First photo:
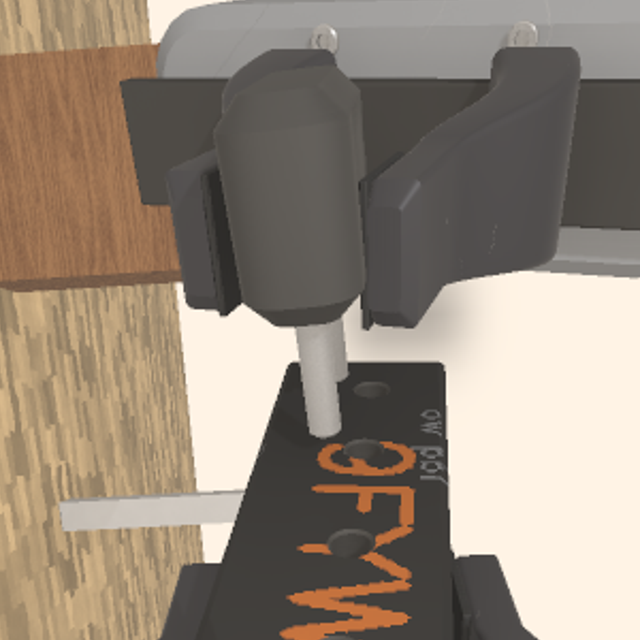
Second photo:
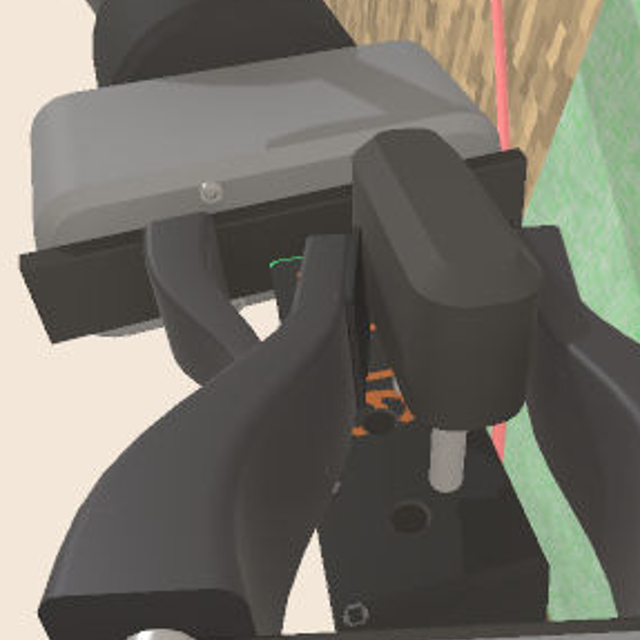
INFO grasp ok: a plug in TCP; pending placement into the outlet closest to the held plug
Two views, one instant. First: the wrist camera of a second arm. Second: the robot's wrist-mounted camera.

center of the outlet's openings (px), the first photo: (368, 417)
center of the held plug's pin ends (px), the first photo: (330, 403)
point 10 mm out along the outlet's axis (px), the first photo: (367, 352)
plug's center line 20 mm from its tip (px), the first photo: (313, 258)
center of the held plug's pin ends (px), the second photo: (425, 432)
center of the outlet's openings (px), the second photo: (393, 466)
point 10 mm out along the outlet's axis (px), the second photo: (388, 413)
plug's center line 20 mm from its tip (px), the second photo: (431, 321)
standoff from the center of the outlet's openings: 3.1 mm
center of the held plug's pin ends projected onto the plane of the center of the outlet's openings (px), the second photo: (426, 448)
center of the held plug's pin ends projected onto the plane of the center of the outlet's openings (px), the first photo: (331, 423)
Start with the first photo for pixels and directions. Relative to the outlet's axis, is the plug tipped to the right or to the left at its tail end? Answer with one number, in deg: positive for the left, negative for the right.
4
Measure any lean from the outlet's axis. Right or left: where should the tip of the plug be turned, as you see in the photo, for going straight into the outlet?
left
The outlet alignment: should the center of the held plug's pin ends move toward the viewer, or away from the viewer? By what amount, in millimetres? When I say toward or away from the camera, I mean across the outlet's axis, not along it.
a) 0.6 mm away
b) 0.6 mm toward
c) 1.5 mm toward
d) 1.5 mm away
d
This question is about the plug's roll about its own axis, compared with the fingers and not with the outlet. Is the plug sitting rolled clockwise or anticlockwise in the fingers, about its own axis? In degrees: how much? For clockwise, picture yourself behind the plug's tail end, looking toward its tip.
anticlockwise, 16°
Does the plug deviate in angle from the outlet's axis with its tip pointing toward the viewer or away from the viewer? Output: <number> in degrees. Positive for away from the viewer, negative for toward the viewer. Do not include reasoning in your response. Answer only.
-3
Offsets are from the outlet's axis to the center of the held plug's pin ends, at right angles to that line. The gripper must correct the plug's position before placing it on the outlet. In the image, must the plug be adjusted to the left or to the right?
To the right
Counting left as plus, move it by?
-5.5 mm
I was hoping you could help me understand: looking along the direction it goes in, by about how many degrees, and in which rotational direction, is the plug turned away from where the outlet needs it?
2° counterclockwise
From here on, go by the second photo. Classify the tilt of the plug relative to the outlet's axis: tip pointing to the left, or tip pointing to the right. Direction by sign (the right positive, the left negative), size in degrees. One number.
-5
